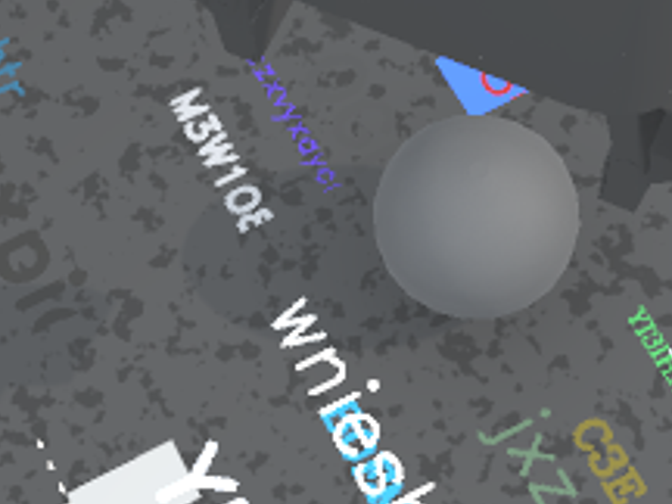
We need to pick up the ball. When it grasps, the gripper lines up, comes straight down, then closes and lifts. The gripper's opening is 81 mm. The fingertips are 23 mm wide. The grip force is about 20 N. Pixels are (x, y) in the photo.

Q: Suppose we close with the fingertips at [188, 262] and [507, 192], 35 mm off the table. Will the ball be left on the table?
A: Yes
